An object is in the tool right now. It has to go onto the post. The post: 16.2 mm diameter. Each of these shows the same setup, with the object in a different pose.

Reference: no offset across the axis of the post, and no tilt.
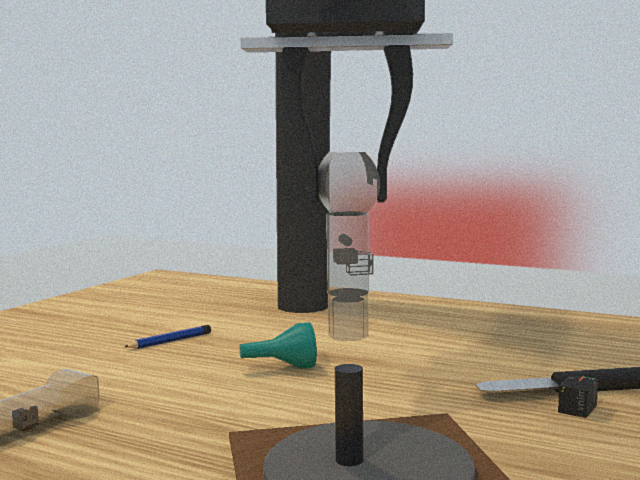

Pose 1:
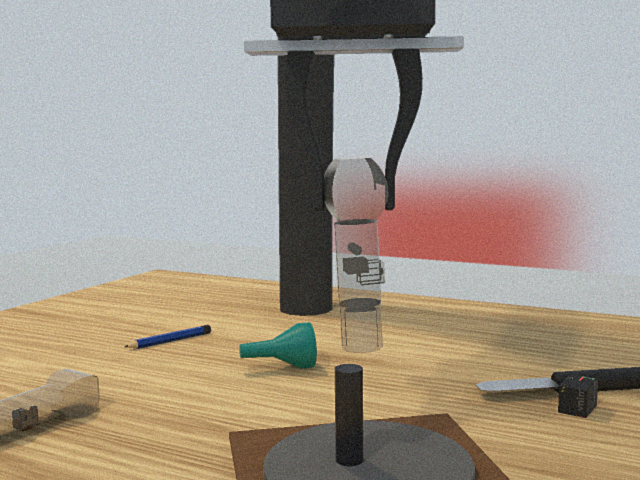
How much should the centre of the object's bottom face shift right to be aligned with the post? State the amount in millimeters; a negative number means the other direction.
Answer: -7.6

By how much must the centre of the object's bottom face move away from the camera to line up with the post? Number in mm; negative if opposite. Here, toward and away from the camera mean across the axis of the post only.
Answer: 12.4
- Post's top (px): (348, 368)
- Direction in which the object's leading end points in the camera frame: [0.06, 0.99, 0.16]

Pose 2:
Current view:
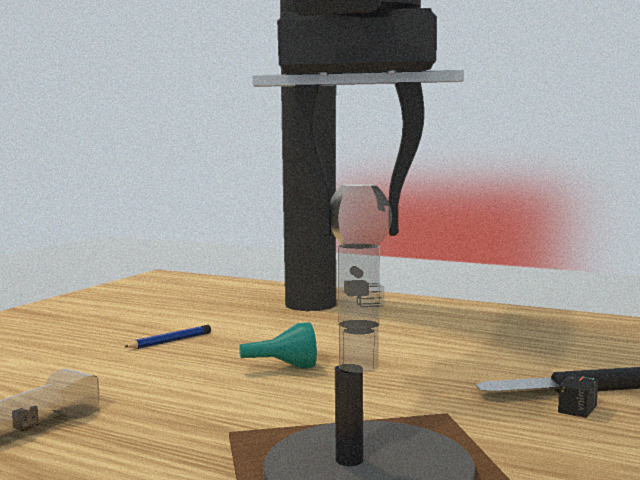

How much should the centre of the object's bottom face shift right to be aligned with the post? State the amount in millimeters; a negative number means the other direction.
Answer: -5.6
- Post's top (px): (348, 368)
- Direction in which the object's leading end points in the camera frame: [0.00, 0.99, 0.12]
